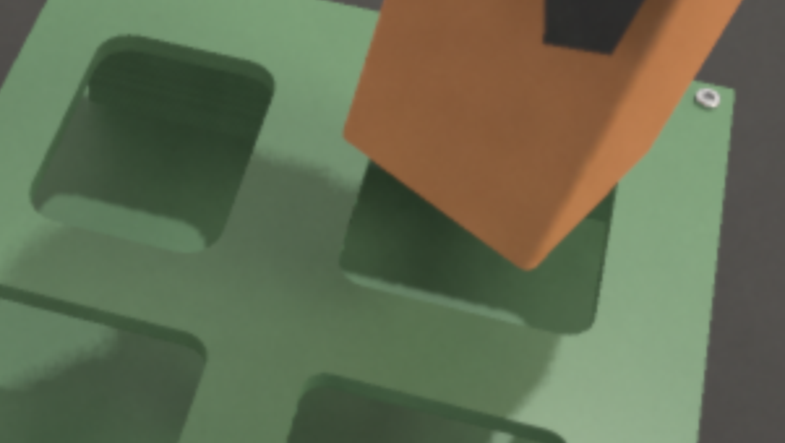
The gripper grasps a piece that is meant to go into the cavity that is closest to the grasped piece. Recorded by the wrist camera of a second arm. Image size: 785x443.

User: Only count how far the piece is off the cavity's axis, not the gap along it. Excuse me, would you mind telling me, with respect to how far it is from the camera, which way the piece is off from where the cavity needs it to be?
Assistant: Too near the camera
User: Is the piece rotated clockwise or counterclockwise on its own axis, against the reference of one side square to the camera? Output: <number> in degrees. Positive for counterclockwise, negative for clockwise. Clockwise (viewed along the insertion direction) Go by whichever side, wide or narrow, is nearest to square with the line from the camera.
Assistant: -16.7
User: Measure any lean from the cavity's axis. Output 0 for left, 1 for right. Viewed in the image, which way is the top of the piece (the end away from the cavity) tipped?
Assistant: 1
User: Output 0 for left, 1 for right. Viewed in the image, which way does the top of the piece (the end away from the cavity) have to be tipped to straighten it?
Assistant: 0
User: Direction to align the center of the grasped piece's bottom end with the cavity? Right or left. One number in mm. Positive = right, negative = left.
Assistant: 1.5
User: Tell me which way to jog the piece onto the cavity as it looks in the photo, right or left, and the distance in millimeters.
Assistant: Right, 1.5 millimeters
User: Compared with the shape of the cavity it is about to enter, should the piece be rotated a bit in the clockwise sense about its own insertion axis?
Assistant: No
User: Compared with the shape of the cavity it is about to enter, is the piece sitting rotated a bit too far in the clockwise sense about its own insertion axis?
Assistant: Yes
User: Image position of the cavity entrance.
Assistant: (482, 214)
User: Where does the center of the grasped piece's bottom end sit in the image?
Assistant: (496, 143)
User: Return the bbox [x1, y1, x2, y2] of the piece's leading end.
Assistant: [344, 29, 645, 270]
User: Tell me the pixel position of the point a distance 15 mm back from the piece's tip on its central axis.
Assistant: (524, 83)
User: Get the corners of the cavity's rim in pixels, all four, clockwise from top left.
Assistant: (385, 101), (622, 154), (591, 342), (332, 278)
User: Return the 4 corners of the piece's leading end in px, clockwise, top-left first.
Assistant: (344, 138), (471, 29), (645, 147), (524, 270)
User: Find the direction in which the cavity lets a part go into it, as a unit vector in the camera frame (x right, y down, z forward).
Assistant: [-0.02, 0.54, 0.84]
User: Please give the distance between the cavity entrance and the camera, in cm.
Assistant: 27.2 cm
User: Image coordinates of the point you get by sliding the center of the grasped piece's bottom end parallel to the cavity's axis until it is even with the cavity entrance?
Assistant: (467, 236)
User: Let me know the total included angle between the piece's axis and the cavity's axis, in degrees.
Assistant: 5.5
